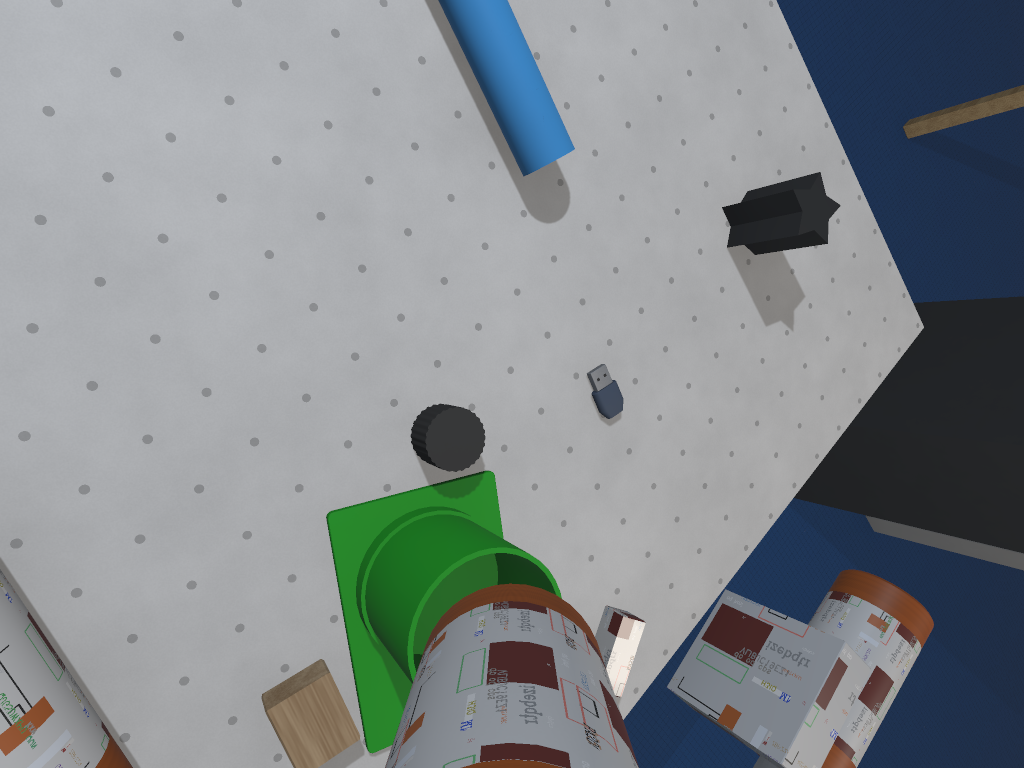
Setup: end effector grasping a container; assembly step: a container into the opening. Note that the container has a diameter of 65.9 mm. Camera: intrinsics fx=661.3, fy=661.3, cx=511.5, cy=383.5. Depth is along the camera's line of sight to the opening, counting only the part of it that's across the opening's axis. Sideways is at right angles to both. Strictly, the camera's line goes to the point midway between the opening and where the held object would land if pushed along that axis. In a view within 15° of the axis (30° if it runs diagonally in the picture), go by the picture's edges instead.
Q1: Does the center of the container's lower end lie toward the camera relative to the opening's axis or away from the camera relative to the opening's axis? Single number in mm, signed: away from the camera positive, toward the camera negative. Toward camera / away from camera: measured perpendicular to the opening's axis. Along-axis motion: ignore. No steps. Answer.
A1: -9.9
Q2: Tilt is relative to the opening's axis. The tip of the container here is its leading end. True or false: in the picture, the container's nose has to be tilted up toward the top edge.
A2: False
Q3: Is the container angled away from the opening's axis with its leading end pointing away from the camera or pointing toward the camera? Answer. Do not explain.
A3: away
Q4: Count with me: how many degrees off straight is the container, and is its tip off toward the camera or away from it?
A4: 22 degrees, away from the camera.
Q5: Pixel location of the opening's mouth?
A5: x=490, y=633
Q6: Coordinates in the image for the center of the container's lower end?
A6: x=511, y=672
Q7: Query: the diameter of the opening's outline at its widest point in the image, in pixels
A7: 170
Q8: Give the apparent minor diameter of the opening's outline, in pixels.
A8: 135
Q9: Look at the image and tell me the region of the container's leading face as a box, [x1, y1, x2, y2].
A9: [427, 587, 596, 757]
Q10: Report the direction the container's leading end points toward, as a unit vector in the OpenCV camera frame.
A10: [0.00, 0.00, 1.00]
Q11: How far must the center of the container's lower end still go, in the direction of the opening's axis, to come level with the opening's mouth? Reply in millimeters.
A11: 40.1 mm
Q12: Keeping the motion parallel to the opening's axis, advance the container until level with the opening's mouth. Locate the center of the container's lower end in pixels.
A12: x=467, y=630
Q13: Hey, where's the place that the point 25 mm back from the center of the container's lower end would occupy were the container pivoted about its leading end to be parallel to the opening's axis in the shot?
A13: x=547, y=705
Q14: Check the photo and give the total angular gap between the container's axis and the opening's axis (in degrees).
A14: 28
